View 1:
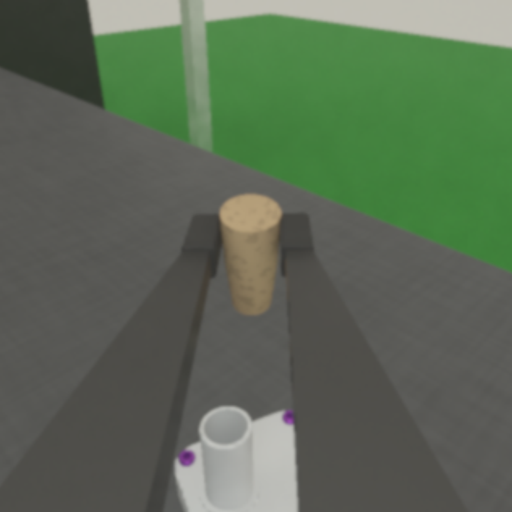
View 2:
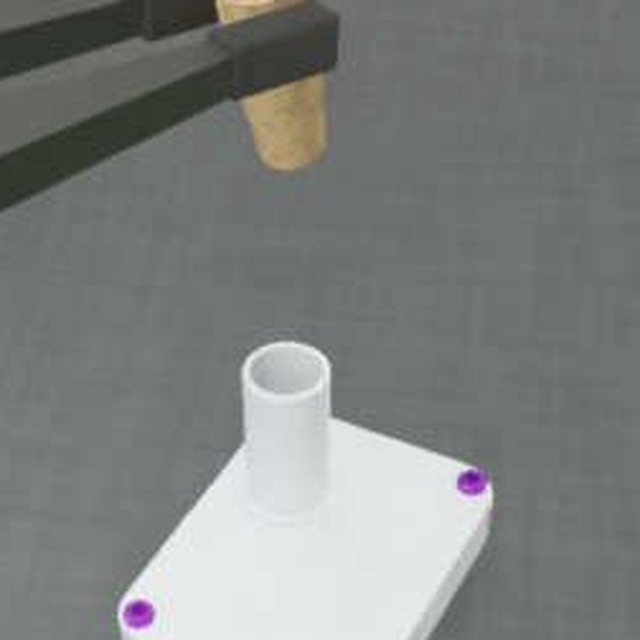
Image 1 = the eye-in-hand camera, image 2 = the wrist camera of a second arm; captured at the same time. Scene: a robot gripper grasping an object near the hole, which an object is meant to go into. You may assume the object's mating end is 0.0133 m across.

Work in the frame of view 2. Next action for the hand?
Swing the object's back end 8° right and 7° away from the camera, pivoting on its lower end. Move the object 1.6 mm left and 10.8 mm away from the camera. Then guide it straight in.
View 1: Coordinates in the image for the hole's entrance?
(225, 426)
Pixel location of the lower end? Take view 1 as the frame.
(251, 300)
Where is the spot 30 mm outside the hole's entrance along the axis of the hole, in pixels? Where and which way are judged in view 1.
(221, 355)
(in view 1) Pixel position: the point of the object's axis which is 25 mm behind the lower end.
(250, 228)
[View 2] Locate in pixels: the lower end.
(292, 146)
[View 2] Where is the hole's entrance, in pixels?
(286, 370)
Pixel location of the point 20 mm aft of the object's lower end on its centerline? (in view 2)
(272, 35)
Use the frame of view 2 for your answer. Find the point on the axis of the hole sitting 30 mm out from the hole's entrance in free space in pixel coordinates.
(284, 236)
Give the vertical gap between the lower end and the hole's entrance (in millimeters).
54.1 mm
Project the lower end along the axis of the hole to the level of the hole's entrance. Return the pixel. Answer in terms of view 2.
(295, 408)
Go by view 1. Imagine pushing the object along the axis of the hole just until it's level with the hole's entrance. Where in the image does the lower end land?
(255, 439)
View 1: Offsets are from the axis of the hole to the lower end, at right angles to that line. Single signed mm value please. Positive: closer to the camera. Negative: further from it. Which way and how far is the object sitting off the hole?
6.0
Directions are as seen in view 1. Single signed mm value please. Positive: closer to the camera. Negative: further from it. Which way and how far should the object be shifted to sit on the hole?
-6.0
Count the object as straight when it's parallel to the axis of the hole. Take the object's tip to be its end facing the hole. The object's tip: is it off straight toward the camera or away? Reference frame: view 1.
Away, by 11°.
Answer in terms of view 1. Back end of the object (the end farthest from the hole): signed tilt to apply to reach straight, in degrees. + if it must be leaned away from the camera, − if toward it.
11°
